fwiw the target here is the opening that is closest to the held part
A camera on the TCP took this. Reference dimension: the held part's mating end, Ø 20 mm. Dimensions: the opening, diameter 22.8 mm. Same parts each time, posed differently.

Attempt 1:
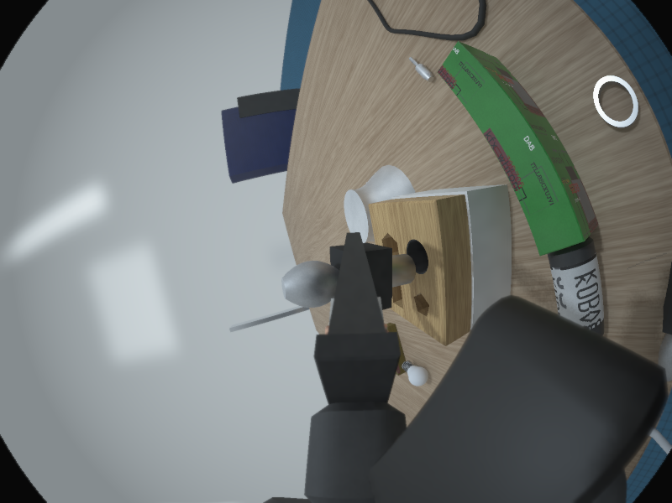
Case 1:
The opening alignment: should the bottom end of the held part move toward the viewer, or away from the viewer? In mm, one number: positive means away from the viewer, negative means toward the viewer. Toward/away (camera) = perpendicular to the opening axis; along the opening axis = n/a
-3.1

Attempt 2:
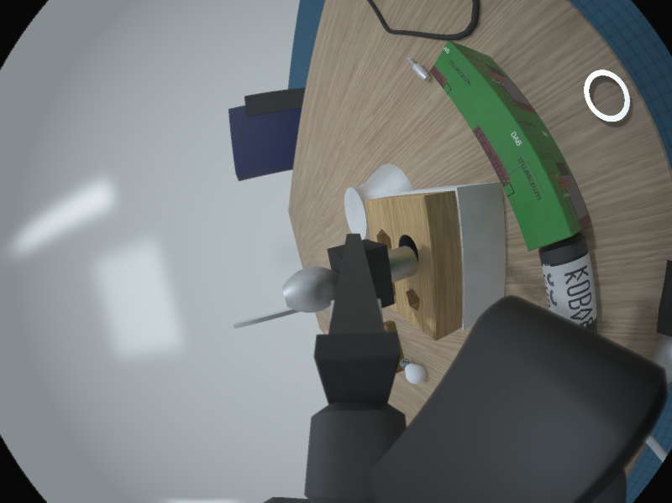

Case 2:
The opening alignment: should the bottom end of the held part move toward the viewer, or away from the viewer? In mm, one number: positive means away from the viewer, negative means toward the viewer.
+7.7

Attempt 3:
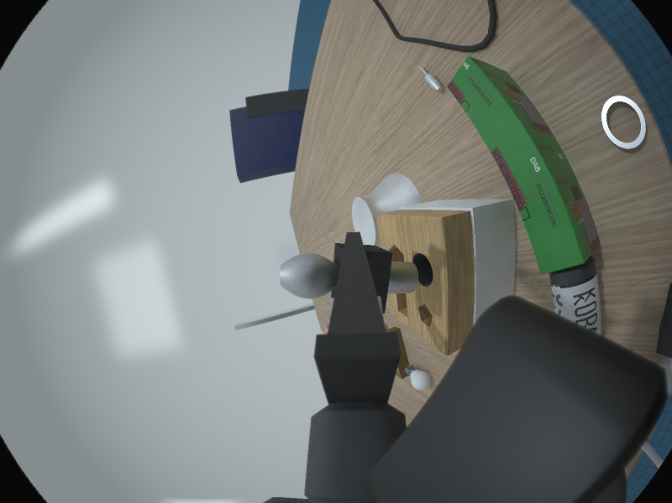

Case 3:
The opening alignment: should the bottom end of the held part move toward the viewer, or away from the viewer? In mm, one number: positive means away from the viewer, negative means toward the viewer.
+6.4

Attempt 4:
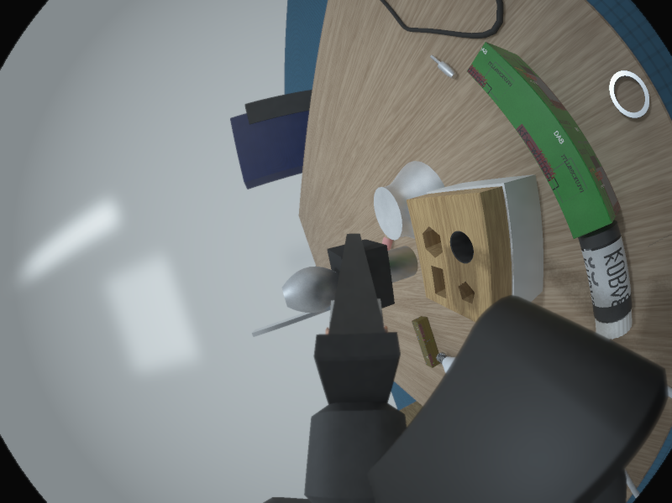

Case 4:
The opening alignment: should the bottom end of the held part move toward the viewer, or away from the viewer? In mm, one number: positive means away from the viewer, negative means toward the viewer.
-4.0
